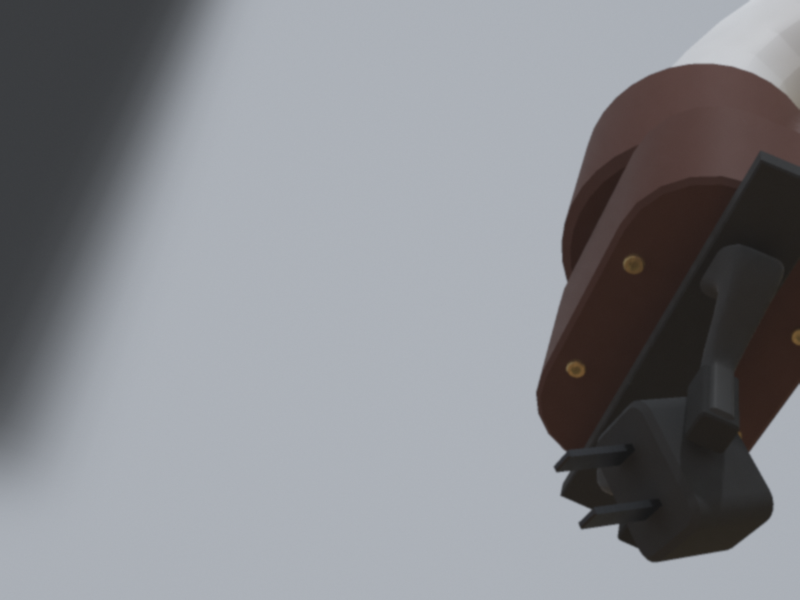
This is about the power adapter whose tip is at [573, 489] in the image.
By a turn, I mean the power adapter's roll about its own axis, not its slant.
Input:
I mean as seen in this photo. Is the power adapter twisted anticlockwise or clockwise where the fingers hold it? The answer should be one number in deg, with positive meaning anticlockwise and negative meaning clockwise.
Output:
-11
